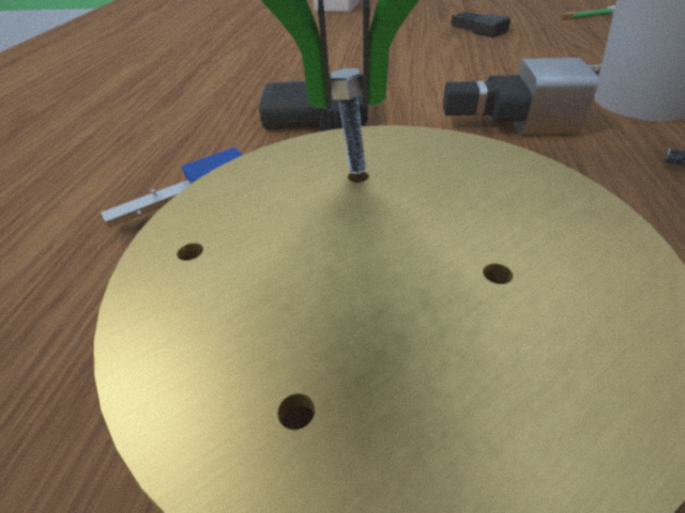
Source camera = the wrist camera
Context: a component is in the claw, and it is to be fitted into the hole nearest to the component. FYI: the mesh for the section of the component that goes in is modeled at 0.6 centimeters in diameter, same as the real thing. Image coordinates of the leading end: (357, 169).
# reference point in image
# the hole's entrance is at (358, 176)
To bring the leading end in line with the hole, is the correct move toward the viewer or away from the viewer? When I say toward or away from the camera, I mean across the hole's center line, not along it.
toward

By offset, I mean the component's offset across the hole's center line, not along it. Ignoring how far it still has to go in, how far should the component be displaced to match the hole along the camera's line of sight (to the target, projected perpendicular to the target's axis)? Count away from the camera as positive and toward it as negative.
-2.7 mm

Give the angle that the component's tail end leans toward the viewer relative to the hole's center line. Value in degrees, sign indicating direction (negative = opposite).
-3
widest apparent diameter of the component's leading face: 17 px
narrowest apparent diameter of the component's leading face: 8 px
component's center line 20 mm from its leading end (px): (349, 111)
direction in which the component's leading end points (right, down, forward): [0.14, 0.75, 0.64]
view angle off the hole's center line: 57 degrees

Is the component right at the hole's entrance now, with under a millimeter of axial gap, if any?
yes
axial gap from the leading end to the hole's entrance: 1.0 mm
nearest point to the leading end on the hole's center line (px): (358, 174)
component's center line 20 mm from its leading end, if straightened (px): (356, 112)
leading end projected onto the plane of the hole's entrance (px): (357, 172)
